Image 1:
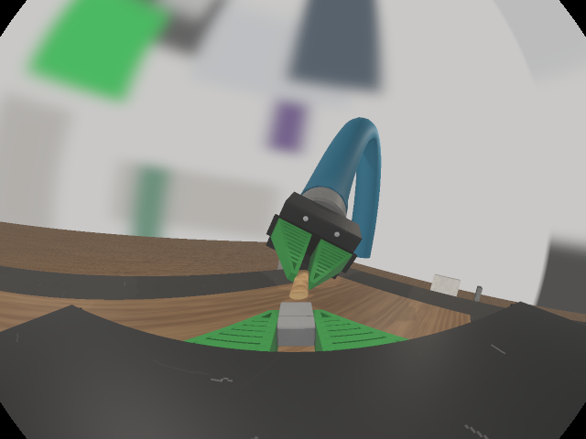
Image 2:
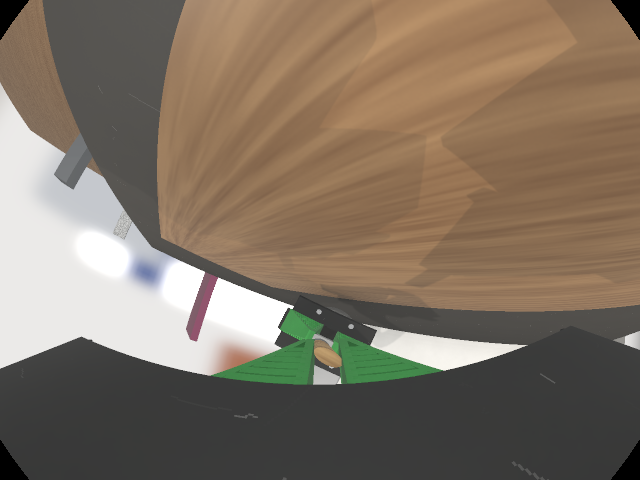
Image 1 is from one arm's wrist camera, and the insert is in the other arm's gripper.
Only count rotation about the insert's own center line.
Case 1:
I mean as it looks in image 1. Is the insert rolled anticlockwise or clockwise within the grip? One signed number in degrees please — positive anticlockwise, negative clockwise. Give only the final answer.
32

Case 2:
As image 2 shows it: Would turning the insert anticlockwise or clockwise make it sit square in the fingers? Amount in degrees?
32° anticlockwise

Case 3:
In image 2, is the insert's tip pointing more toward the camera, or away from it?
Away

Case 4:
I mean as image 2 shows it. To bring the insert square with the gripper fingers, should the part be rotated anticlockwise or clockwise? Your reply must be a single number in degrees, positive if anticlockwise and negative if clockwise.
32

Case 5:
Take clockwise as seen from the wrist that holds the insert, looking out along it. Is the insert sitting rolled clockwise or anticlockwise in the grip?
Clockwise
